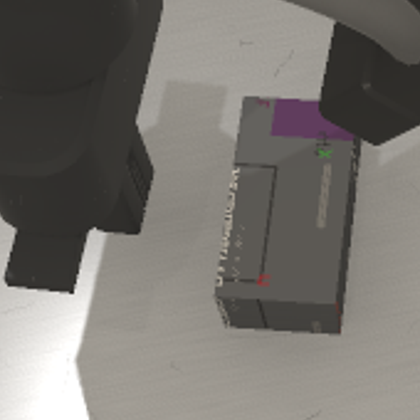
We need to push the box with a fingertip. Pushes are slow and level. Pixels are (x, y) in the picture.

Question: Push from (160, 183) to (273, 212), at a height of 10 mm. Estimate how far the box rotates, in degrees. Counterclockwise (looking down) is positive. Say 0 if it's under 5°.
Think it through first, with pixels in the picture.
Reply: In the picture, it goes mostly right.
The center of mass is at (291, 214).
The push's line passes through the center of mass.
Pushing right, through the center of mass, slides it with almost no turn.
Answer: 0
